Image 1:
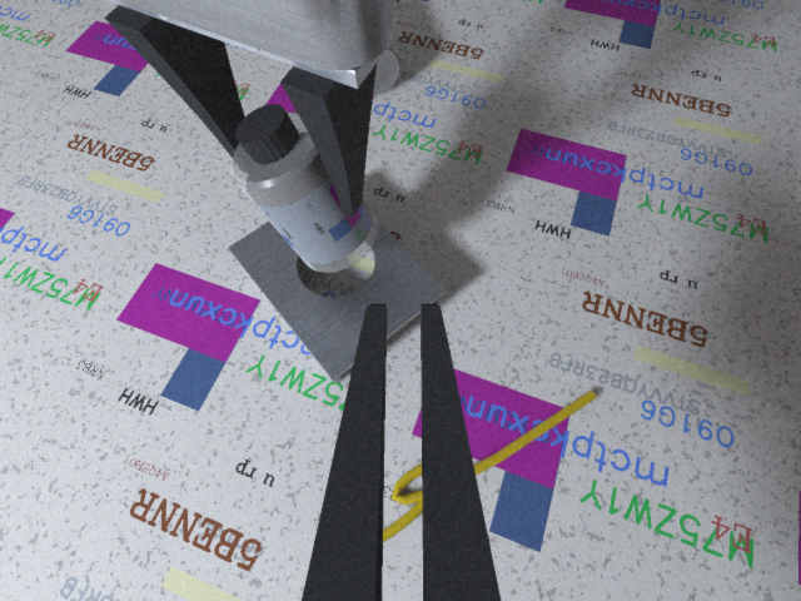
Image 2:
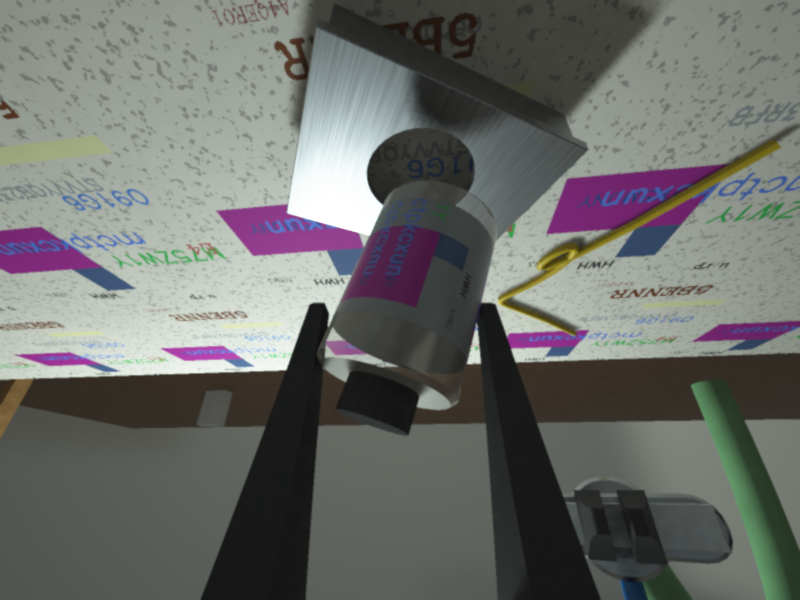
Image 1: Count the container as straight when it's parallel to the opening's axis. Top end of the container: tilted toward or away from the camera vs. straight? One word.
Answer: away
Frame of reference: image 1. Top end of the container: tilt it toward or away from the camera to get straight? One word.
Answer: toward
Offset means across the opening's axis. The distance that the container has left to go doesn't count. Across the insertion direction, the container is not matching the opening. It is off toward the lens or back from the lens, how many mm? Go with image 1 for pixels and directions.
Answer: Toward the lens, 3.7 mm.
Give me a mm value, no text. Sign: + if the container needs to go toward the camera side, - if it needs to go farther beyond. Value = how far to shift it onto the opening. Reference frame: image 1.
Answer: -3.7
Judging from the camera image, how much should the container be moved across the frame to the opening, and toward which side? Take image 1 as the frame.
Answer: 6.3 mm toward the left
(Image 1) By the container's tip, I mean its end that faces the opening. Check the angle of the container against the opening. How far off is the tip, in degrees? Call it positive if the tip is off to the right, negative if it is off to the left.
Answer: +14°
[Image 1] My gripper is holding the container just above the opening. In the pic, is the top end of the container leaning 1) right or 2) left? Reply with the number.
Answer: 2
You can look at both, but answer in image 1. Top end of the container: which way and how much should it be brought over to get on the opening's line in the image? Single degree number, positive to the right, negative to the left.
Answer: 14°
